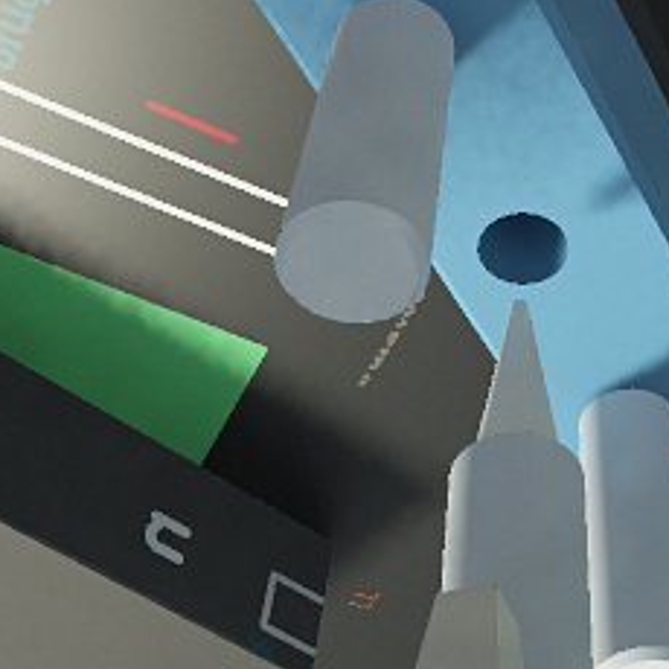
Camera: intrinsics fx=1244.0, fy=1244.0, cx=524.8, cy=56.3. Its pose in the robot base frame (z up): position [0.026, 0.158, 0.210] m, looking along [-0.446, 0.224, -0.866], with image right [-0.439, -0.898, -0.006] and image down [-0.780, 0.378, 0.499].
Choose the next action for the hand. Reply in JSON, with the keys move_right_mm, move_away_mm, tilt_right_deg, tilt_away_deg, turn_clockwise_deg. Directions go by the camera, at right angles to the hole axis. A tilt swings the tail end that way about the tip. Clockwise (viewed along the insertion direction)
{"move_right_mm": 0.3, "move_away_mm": -0.1, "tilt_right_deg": 0, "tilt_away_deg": 0, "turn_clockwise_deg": 0}
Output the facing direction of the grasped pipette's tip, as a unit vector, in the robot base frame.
[0.00, 0.00, -1.00]
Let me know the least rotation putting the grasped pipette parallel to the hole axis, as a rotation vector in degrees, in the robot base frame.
[0, 0, 0]
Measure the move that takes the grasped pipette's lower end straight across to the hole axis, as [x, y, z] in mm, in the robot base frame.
[0.0, -0.3, 0.0]
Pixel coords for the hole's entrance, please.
(522,249)
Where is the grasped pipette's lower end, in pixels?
(519,305)
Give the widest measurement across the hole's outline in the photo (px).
91
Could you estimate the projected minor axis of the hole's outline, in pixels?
71
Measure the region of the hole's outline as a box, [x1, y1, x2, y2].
[477, 212, 568, 284]
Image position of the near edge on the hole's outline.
(523,212)
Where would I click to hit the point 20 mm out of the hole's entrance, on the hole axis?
(521,360)
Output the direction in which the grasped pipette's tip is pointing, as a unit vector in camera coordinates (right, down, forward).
[0.01, -0.50, 0.87]
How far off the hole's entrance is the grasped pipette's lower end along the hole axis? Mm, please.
11 mm
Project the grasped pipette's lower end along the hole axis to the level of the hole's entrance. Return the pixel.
(520,249)
